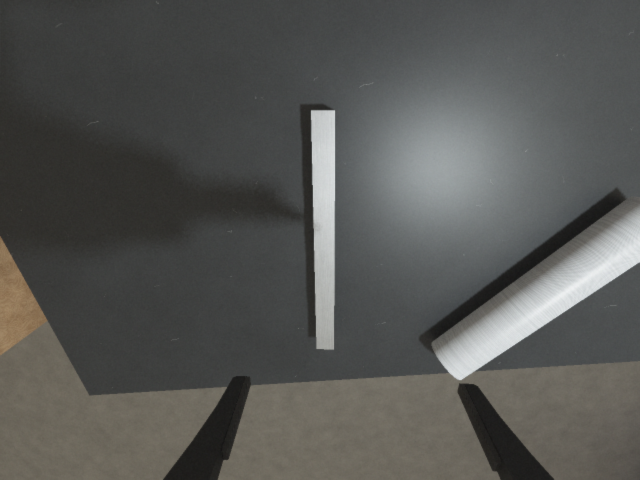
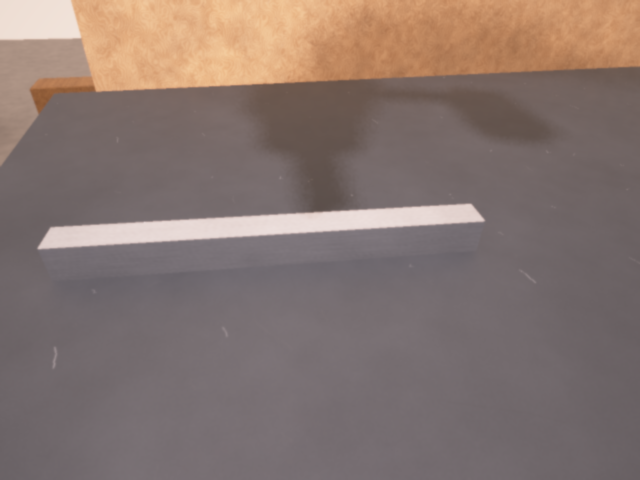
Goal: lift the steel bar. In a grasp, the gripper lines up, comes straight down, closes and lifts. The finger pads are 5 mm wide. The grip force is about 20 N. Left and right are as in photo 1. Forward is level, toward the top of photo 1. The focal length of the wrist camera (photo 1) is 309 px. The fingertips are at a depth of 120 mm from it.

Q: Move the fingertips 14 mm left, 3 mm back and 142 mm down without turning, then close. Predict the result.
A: It's held firmly, and lifts cleanly.

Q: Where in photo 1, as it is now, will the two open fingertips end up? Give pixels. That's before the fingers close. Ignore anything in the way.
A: [276, 243] and [374, 244]

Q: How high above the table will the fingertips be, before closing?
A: 13 mm

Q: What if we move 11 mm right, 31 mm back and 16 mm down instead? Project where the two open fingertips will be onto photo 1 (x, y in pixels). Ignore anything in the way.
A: [288, 401] and [458, 407]

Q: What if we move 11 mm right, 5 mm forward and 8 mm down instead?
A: [280, 356] and [480, 363]

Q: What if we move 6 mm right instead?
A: [267, 380] and [474, 387]

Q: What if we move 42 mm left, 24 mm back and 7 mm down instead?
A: [165, 403] and [344, 410]
